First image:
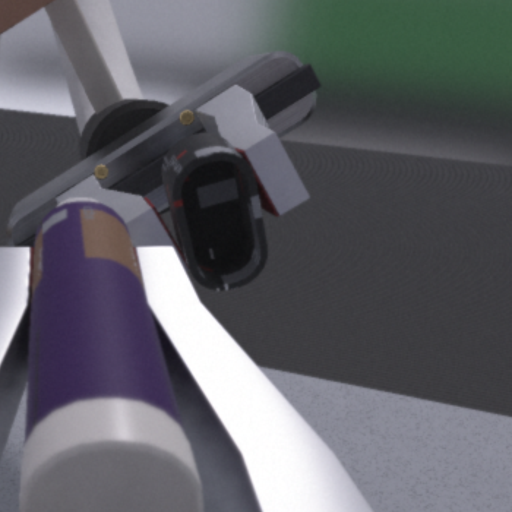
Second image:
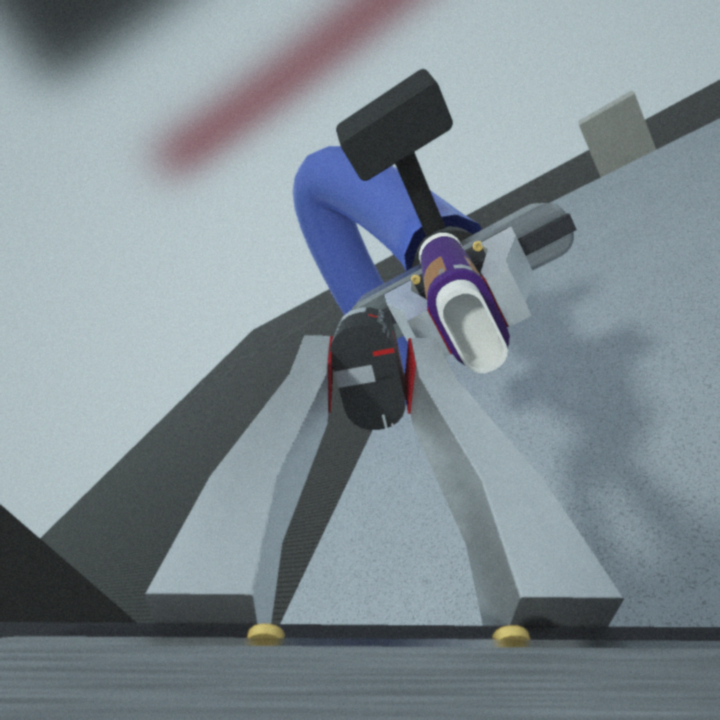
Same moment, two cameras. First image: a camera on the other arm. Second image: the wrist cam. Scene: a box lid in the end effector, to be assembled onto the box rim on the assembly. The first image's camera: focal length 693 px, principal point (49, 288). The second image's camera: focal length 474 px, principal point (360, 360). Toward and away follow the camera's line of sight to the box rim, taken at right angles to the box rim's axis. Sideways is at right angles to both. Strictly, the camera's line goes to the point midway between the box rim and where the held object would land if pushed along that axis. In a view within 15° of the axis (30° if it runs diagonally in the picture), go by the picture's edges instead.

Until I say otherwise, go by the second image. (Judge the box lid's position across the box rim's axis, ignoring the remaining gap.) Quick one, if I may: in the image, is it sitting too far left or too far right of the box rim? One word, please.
left

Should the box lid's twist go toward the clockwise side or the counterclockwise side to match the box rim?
counterclockwise

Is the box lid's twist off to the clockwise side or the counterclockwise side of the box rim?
clockwise

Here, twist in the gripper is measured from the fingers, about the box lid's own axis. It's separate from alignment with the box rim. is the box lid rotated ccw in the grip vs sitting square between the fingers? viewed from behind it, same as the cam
yes

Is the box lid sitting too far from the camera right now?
Yes
